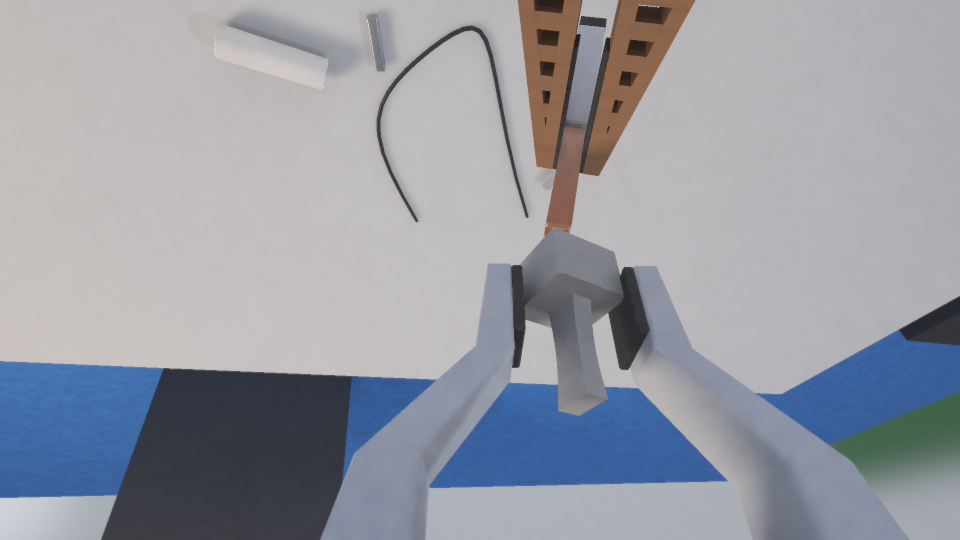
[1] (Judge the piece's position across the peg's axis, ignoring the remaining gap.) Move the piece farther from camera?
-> Yes

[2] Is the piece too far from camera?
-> No

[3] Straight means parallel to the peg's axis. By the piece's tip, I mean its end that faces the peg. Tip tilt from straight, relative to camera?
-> 2° away from the camera.

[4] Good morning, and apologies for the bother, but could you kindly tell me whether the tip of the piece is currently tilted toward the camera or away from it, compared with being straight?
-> Away

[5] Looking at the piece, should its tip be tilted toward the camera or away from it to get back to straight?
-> toward

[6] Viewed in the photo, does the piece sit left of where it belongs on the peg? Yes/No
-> No

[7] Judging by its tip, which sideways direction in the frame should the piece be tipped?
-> Right

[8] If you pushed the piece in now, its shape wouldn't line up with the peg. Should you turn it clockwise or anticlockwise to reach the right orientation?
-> Turn it anticlockwise.

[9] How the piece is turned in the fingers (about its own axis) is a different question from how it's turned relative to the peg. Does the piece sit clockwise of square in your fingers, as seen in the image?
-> Yes

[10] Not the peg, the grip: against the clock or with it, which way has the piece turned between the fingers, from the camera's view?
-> with
